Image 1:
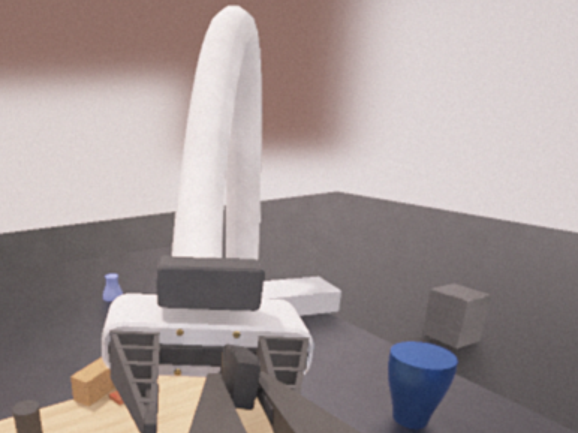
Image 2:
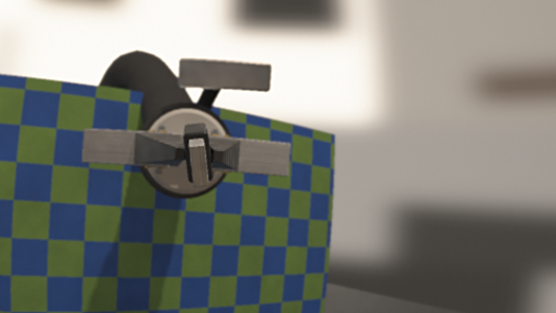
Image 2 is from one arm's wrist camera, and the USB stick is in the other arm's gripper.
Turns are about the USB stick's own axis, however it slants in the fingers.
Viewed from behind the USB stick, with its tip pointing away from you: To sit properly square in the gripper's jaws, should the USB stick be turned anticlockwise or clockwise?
anticlockwise
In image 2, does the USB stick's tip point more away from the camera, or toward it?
toward
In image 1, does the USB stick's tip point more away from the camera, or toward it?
away
